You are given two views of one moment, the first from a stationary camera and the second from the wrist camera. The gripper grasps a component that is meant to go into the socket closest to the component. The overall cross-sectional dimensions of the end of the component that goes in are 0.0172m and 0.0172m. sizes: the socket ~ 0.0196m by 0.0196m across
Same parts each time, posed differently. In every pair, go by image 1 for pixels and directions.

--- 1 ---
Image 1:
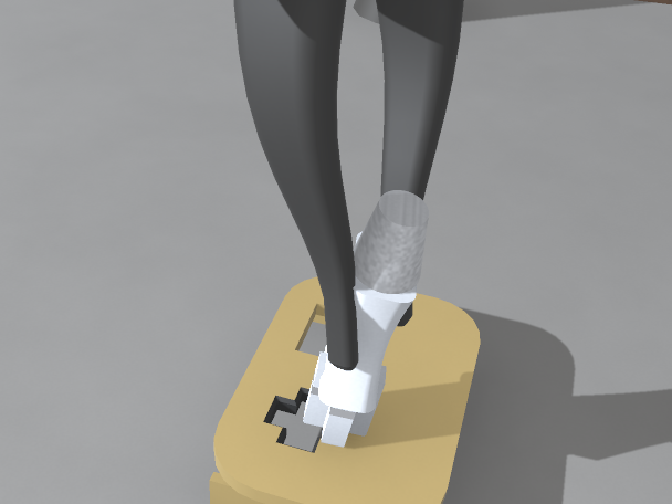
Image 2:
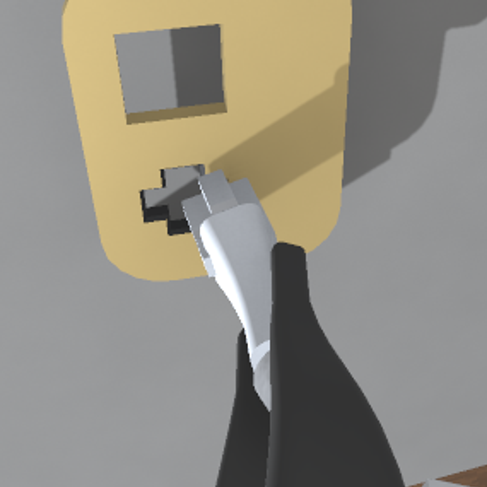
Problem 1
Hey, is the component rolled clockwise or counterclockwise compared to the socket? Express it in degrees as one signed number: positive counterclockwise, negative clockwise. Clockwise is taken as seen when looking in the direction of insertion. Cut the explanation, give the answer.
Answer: +10
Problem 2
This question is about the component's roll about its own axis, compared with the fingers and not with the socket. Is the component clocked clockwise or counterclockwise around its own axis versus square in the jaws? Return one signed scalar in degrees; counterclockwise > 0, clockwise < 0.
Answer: +30
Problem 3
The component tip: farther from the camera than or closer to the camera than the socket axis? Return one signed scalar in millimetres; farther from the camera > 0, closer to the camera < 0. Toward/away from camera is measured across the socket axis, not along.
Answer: -0.9
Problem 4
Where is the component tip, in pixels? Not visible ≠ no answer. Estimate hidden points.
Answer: [335, 421]
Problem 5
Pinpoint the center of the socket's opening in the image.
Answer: [307, 418]

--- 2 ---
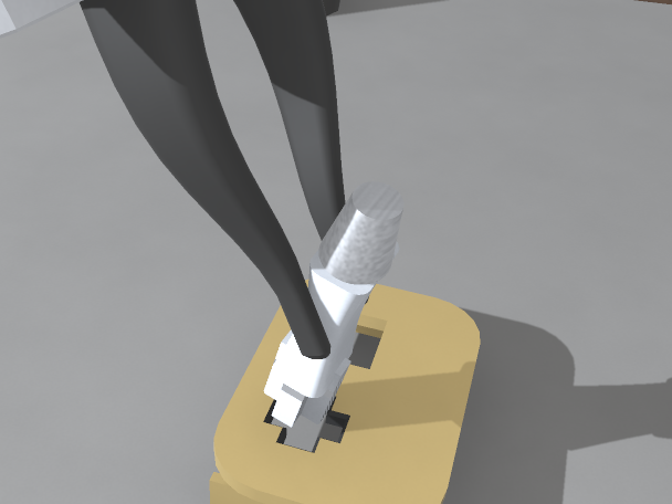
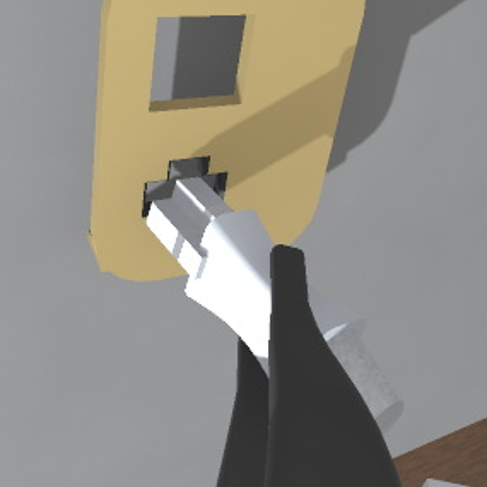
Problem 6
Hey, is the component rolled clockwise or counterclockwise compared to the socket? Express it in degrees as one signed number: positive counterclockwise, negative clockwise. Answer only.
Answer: -9
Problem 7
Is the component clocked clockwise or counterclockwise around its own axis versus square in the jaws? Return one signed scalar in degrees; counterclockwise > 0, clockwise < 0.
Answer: 0
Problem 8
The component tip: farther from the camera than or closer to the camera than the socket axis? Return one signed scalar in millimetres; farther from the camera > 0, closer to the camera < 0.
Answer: +1.3
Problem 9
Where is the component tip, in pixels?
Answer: [295, 401]
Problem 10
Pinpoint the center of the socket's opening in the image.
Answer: [307, 418]

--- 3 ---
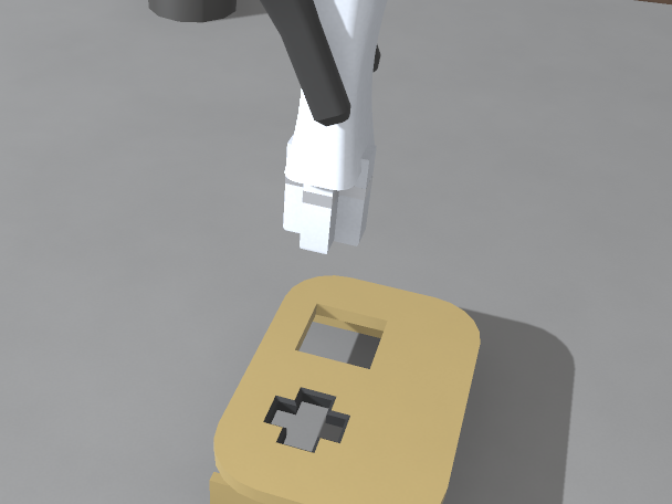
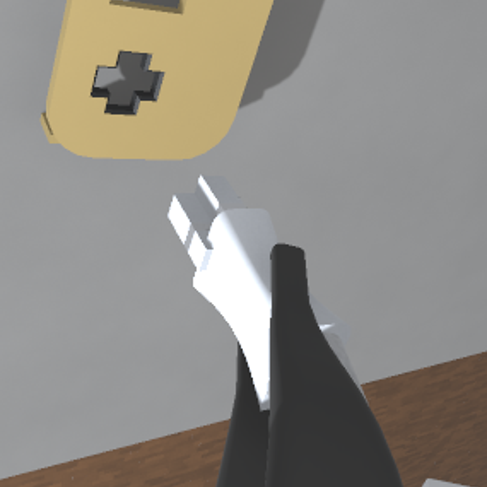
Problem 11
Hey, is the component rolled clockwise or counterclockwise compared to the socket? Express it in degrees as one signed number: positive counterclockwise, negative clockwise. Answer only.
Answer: 0
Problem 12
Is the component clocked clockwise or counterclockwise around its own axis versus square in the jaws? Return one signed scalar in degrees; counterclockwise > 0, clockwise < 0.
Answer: 0
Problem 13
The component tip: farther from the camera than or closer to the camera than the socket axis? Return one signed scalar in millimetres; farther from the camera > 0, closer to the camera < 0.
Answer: 0.0
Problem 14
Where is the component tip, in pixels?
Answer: [324, 230]
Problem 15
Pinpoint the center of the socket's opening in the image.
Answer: [307, 418]

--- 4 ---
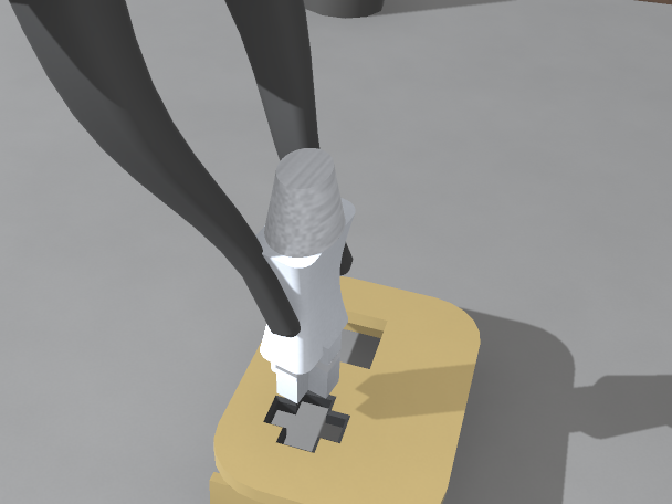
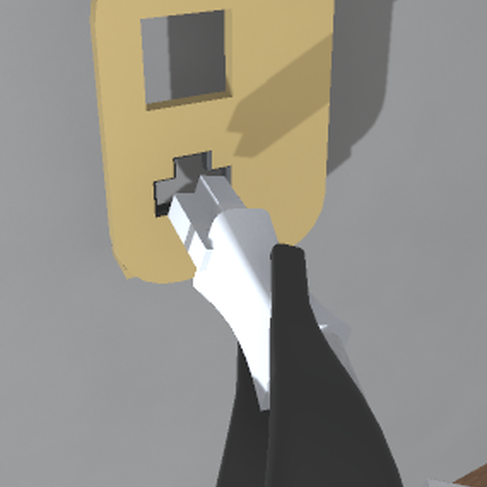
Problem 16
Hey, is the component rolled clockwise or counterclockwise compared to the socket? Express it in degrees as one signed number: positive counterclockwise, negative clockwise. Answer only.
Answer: -14
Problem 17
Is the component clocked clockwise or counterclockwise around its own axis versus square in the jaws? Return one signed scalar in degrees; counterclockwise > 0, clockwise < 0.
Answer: 0
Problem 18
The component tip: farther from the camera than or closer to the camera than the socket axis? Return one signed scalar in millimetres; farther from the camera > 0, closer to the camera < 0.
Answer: +3.7
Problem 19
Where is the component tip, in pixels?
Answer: [304, 377]
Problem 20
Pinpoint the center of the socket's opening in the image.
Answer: [307, 418]

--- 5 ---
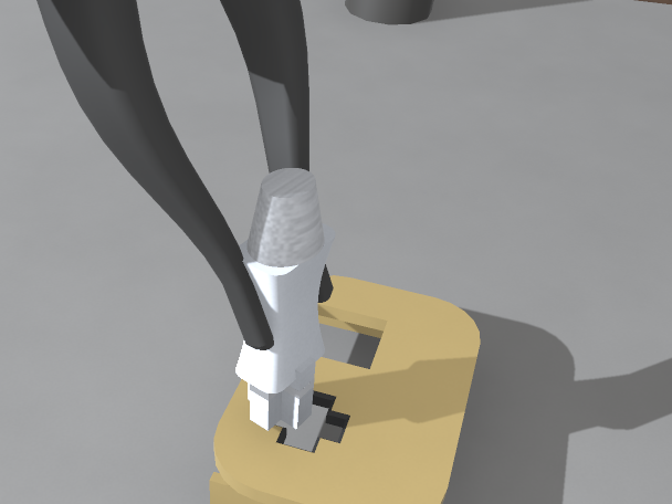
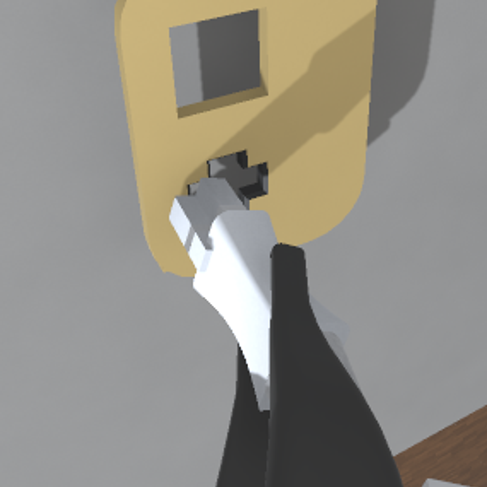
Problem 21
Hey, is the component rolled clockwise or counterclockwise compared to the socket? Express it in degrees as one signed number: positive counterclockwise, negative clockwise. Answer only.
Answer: -20
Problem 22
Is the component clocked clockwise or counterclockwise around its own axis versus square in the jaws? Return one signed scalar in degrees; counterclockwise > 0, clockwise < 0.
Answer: 0
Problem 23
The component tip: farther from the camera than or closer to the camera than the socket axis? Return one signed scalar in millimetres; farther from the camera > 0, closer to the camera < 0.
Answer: +1.2
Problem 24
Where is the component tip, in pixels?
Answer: [278, 408]
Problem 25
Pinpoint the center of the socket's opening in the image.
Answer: [307, 418]
